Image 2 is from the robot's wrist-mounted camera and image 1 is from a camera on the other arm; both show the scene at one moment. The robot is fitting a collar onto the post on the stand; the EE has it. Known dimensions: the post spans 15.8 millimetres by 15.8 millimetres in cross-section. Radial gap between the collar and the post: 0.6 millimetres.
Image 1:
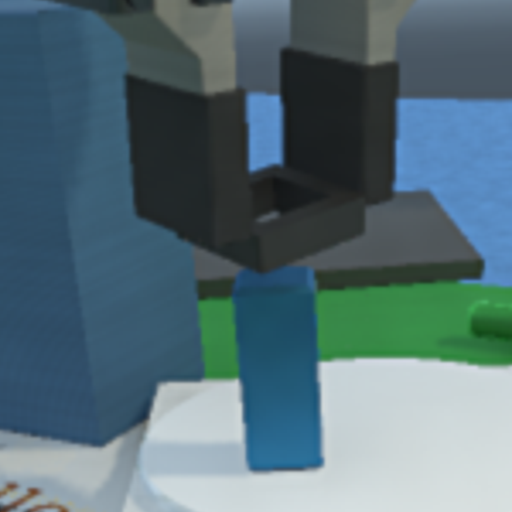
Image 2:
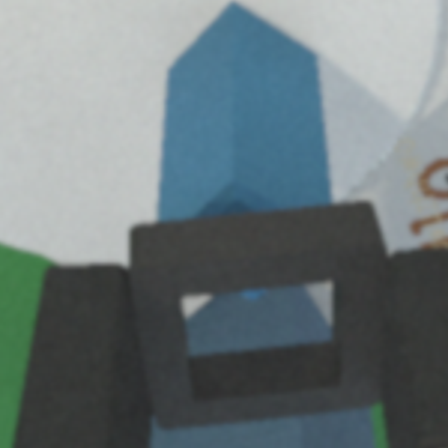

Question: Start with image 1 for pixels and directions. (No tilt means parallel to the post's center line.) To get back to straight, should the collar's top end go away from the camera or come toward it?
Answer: Away
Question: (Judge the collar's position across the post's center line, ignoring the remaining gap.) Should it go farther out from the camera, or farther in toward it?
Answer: Farther out from the camera, 2.1 mm.
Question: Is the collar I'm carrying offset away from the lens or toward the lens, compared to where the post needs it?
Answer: It's offset toward the lens.
